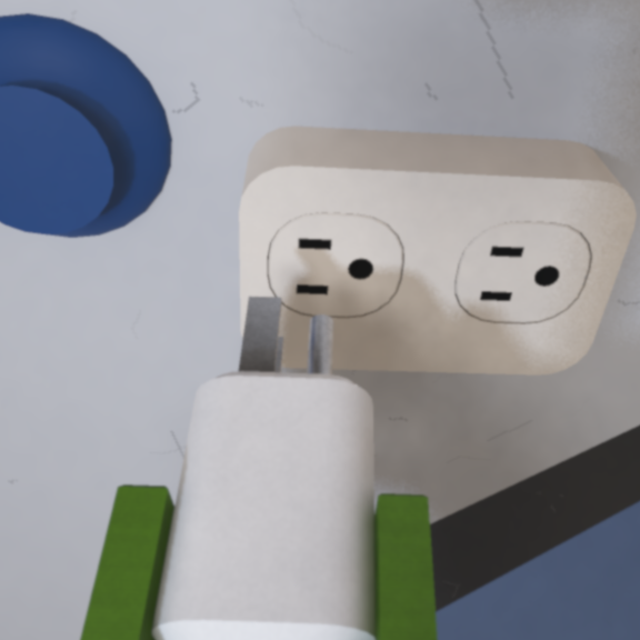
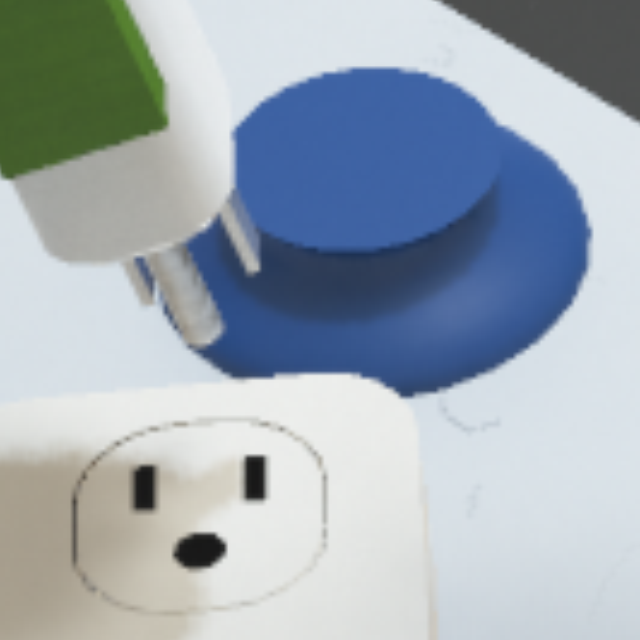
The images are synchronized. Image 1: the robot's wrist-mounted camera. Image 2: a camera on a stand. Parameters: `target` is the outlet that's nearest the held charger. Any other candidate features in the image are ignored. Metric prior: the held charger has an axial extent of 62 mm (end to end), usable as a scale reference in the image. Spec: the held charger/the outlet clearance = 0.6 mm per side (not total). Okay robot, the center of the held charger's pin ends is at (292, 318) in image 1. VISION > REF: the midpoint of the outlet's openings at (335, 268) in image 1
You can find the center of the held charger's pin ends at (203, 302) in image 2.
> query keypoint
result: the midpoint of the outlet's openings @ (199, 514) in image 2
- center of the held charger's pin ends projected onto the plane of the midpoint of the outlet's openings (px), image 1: (294, 255)
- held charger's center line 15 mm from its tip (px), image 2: (155, 204)
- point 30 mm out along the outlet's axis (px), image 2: (169, 319)
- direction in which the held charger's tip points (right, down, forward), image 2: [0.27, 0.73, 0.63]
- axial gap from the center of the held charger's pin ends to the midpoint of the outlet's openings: 23.6 mm
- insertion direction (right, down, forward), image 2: [0.02, 0.75, 0.66]
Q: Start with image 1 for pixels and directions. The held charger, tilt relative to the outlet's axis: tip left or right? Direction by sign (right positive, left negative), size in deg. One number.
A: +3
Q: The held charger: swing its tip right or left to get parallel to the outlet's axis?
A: left
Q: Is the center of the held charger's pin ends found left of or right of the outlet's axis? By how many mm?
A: 9.4 mm left
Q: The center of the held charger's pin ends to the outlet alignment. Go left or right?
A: right
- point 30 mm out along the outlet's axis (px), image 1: (340, 353)
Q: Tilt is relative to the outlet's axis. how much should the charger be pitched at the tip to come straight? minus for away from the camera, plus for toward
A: -14°
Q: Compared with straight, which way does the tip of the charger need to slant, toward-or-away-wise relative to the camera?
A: Away from the camera
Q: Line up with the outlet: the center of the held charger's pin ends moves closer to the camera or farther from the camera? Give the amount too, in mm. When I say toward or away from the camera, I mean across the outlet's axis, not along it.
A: 3.7 mm farther
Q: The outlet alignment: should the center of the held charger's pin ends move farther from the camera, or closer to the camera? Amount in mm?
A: 3.7 mm farther
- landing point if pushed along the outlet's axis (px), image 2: (226, 454)
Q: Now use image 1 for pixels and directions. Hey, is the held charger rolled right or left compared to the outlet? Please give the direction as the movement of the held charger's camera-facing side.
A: left
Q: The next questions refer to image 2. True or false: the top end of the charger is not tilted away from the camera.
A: False
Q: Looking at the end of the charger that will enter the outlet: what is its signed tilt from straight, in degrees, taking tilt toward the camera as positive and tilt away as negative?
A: 4°
